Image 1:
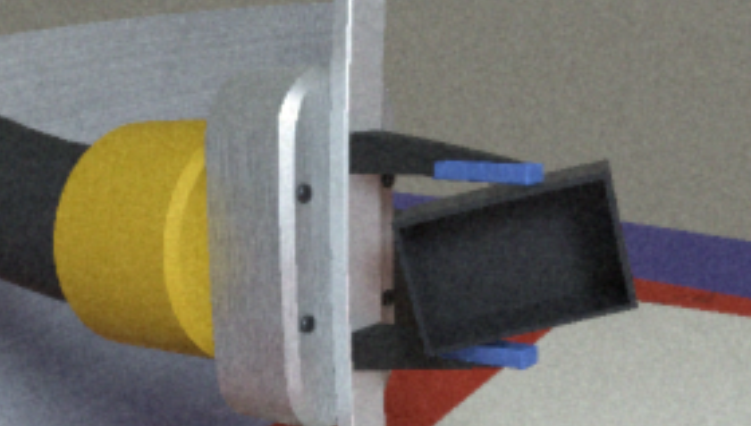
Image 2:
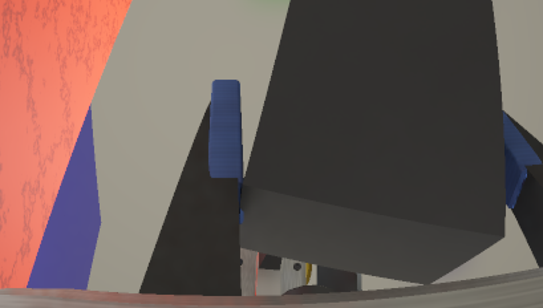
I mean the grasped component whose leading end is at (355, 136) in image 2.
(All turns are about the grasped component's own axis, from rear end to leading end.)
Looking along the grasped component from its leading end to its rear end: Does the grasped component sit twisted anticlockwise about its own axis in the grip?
yes
